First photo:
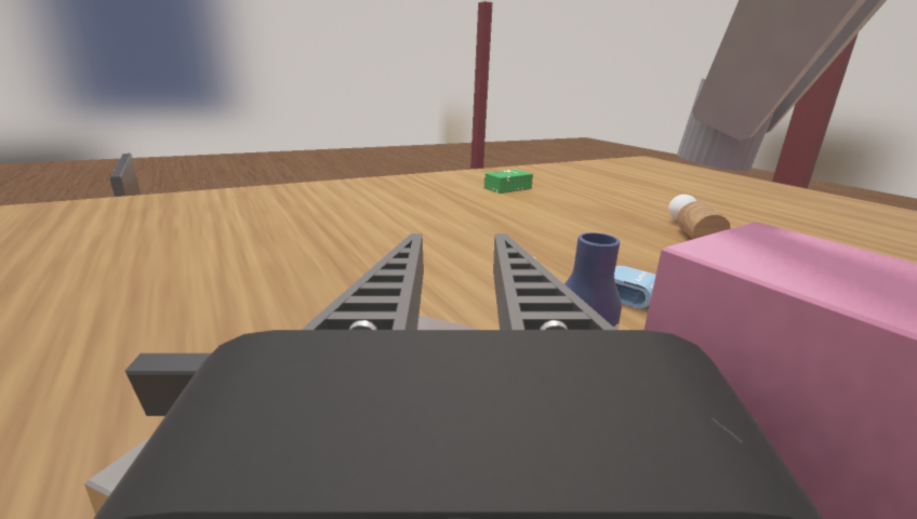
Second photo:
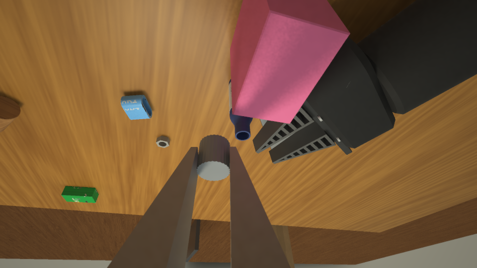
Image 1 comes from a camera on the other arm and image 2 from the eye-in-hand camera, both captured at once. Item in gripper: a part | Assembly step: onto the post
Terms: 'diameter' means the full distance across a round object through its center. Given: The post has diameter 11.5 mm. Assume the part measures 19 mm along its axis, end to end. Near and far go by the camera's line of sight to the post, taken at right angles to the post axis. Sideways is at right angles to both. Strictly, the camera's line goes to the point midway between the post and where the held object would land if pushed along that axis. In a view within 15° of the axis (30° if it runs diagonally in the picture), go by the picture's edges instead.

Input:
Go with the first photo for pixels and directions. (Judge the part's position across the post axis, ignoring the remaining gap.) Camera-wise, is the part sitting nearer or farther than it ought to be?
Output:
farther

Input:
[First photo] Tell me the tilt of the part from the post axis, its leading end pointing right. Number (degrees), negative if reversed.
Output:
-6

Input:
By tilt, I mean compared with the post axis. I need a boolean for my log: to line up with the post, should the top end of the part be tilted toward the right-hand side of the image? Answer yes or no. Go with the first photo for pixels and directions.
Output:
no

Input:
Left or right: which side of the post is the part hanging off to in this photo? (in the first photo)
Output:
right

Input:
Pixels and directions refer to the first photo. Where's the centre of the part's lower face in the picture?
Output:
(712, 161)

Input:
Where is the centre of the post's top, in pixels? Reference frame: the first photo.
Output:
(598, 238)

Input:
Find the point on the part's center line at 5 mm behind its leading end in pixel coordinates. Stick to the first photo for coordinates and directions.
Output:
(719, 142)

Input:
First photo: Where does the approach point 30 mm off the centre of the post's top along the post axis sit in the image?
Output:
(616, 127)

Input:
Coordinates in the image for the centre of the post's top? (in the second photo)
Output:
(242, 136)

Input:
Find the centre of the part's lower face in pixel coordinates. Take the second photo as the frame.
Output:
(214, 145)

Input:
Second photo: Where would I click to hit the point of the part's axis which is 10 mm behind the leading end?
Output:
(214, 158)

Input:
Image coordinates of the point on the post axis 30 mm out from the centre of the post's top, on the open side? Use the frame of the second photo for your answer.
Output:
(245, 172)

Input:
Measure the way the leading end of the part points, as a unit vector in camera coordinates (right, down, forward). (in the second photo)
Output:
[-0.03, -0.72, 0.70]

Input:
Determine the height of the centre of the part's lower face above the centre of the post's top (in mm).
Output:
22

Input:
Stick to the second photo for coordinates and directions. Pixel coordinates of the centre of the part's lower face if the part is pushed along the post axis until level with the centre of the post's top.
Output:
(215, 118)

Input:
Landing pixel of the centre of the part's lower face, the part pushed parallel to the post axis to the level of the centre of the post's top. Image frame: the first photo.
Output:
(693, 240)
